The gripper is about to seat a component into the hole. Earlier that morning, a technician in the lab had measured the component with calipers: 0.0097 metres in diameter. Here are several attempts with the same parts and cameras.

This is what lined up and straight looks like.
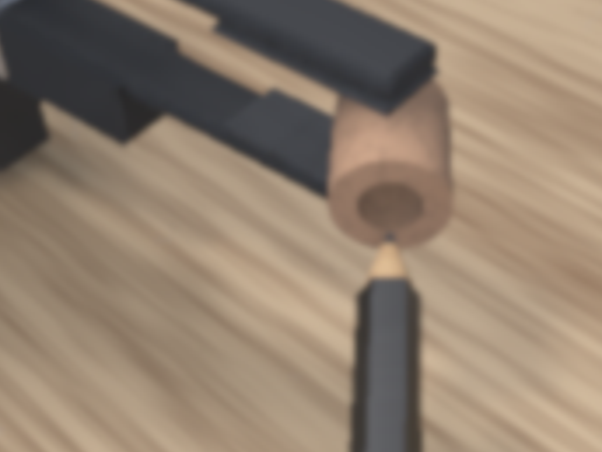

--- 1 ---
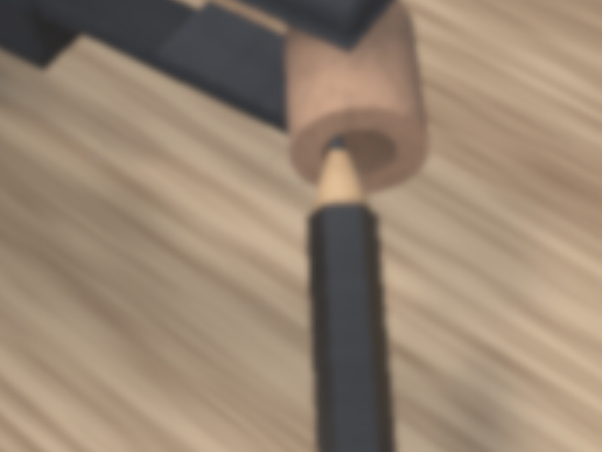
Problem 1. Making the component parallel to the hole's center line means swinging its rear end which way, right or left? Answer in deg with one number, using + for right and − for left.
1
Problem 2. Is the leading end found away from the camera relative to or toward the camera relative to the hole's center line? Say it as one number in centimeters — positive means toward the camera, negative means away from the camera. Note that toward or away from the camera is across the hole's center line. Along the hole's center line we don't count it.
0.65
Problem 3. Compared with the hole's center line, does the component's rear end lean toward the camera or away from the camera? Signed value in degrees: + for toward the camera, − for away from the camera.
-7
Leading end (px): (337, 135)
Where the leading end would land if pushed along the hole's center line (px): (336, 125)
